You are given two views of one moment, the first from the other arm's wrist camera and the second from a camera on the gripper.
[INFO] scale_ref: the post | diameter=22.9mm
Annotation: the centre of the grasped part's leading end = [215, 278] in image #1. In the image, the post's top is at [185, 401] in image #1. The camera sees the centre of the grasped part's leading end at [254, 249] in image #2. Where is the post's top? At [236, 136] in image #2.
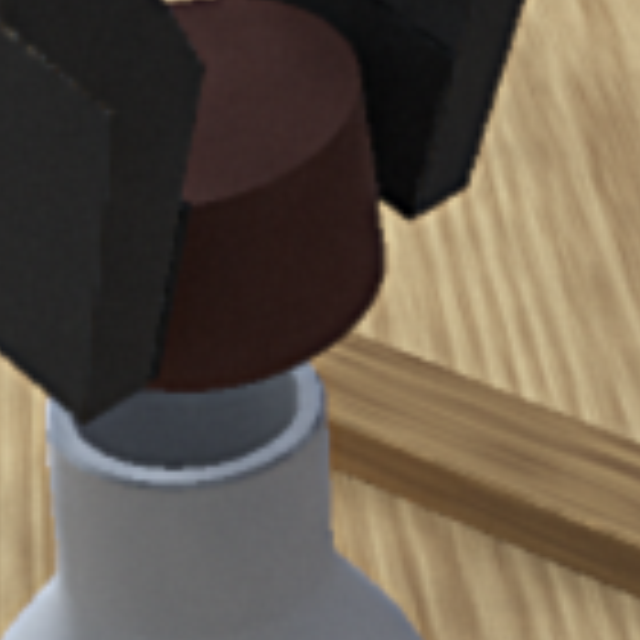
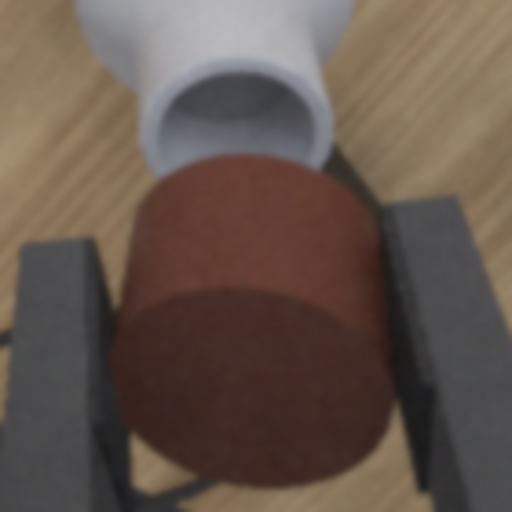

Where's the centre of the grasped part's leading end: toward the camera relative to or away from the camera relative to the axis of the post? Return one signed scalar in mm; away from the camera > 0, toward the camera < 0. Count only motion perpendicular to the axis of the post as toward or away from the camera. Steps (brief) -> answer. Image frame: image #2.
Image #2: leading end at [254, 249], post at [236, 136]
Image #1: leading end at [215, 278], post at [185, 401]
Let g be the gap along the axis, d the offset away from image #2's camera, and s the offset to the right in image #2
s ≈ 0.1 mm
In image #2 it looks 11.7 mm out along the axis: 0.64 g + 0.77 d = 11.7
In image #1 it looks 9.2 mm out along the axis: 0.83 g - 0.41 d + 0.39 s = 9.2
Solving: g = 13.1 mm, d = 4.3 mm
So: 4.3
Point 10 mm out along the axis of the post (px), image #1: [178, 296]
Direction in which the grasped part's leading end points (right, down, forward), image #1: [0.13, 0.84, 0.52]
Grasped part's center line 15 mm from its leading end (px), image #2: [248, 369]
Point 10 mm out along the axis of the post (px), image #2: [246, 196]
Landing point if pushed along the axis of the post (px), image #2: [241, 165]
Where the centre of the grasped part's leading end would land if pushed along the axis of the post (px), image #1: [224, 419]
